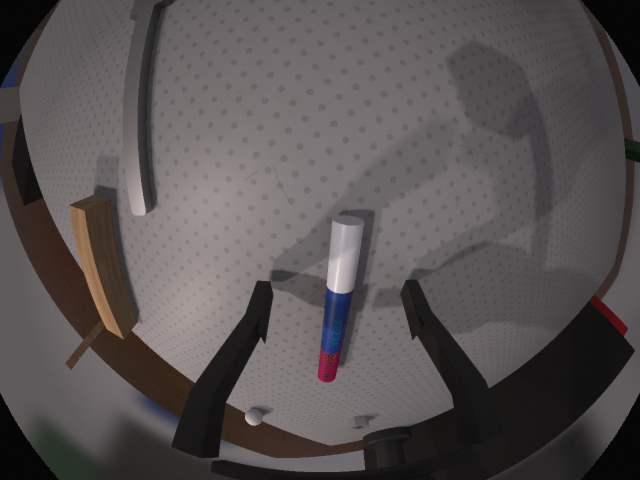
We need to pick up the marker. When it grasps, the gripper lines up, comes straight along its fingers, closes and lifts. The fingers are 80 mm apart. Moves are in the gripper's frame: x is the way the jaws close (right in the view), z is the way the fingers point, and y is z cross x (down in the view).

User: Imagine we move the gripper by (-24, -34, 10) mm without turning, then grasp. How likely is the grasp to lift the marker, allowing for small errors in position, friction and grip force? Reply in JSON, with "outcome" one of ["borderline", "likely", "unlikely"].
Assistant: {"outcome": "likely"}
